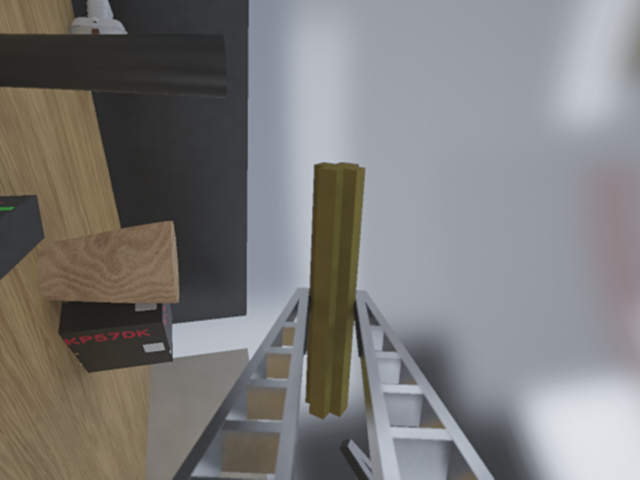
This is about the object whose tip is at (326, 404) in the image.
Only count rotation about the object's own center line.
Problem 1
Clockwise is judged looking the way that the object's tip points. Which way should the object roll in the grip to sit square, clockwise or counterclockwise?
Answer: counterclockwise
